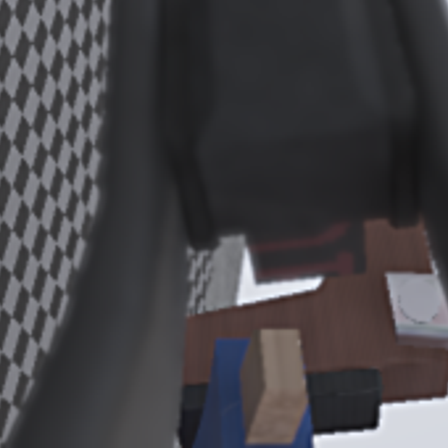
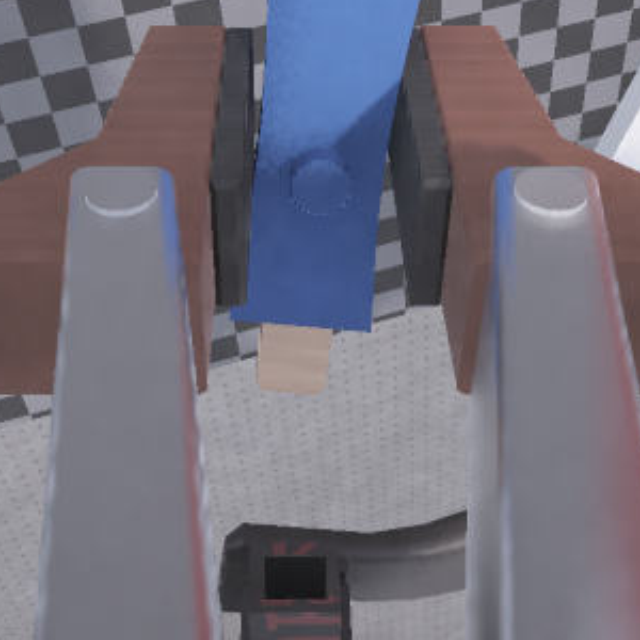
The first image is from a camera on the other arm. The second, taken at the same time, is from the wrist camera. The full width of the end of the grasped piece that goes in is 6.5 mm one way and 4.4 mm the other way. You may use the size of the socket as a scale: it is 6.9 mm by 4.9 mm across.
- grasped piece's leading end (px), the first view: (282, 358)
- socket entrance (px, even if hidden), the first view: (301, 209)
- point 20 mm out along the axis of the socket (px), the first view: (315, 316)
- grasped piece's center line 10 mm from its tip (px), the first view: (262, 412)
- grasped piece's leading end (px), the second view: (288, 381)
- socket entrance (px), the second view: (294, 576)
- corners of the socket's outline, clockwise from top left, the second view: (263, 556), (324, 555), (326, 598), (262, 598)
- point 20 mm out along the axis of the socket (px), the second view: (291, 468)
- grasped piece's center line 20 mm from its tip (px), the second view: (313, 192)
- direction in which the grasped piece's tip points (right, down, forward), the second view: [-0.11, 0.93, 0.34]
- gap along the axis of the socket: 2.9 cm
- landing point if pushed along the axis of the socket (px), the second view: (293, 546)
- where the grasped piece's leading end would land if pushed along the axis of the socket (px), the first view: (254, 214)

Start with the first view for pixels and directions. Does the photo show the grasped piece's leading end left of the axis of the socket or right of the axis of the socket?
left

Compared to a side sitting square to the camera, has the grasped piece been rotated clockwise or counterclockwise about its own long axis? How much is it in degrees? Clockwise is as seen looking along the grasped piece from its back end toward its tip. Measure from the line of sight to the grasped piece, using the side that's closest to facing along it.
27° clockwise

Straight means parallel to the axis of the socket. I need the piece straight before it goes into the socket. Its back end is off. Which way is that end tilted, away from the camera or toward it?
Toward the camera.
